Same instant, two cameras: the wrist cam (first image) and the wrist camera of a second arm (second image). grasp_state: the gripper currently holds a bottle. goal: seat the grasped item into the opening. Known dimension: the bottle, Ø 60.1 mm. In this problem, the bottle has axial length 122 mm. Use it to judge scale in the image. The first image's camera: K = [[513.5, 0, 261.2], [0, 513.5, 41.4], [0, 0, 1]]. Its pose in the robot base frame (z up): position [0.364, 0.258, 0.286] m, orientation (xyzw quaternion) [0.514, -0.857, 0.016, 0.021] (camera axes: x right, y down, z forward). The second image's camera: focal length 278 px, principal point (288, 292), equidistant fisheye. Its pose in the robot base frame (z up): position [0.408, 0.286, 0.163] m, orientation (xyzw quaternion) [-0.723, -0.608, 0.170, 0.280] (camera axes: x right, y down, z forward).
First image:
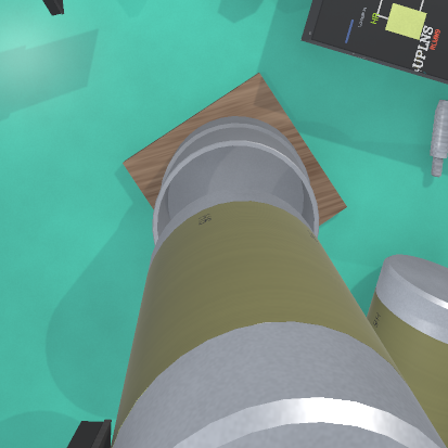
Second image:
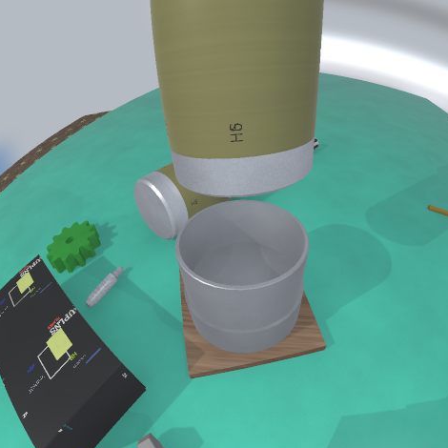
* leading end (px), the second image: (243, 165)
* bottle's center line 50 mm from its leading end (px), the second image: (238, 53)
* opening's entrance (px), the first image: (236, 224)
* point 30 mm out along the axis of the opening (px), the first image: (236, 252)
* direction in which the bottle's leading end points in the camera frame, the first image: [-0.13, 0.00, 0.99]
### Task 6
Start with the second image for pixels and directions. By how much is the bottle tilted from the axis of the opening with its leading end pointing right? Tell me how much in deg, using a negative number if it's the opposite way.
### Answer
4
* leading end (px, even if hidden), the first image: (236, 272)
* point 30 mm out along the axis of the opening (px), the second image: (240, 187)
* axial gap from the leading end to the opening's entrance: 39.6 mm
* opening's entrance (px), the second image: (241, 236)
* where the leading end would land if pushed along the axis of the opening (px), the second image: (244, 232)
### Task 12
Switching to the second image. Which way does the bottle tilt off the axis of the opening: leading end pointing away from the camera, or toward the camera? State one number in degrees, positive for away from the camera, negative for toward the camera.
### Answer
-2
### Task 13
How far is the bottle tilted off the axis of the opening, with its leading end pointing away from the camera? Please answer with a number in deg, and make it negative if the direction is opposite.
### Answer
-2
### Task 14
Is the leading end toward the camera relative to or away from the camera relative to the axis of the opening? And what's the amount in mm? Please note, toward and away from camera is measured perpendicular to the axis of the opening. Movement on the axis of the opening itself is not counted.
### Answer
away, 2.9 mm
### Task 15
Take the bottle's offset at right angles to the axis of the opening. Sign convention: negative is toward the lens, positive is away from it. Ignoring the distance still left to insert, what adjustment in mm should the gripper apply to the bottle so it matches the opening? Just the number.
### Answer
-2.9
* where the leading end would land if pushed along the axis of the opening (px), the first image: (236, 231)
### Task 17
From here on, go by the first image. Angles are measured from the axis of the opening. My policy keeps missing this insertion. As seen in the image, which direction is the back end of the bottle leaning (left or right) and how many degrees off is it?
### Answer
Right, 4 degrees
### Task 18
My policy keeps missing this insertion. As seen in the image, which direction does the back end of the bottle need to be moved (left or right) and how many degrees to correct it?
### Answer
Left, 4 degrees
